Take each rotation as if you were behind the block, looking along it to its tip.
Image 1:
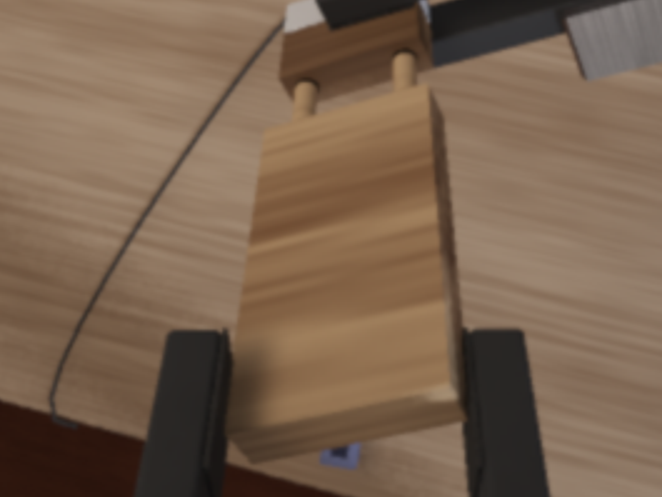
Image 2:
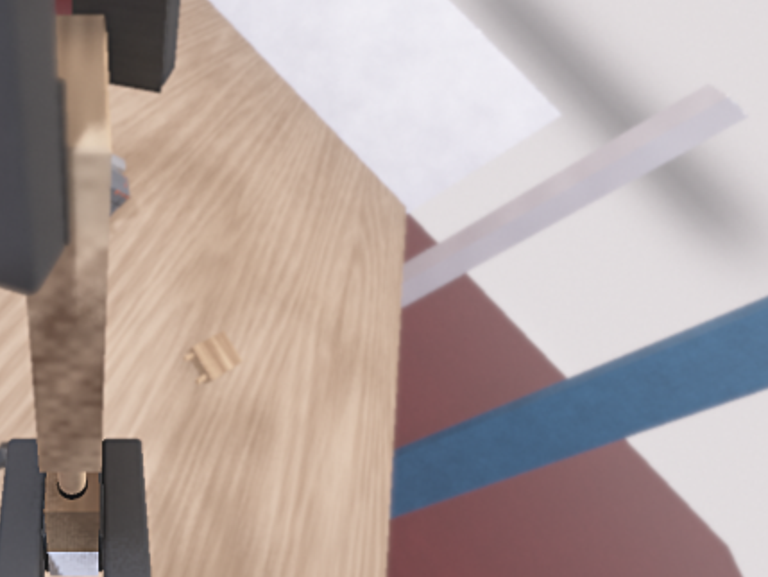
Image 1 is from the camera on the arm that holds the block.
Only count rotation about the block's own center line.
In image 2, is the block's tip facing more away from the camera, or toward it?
Away

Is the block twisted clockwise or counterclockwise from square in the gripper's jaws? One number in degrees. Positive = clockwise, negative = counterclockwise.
-21

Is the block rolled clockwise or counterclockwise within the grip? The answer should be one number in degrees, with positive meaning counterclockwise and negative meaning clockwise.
21
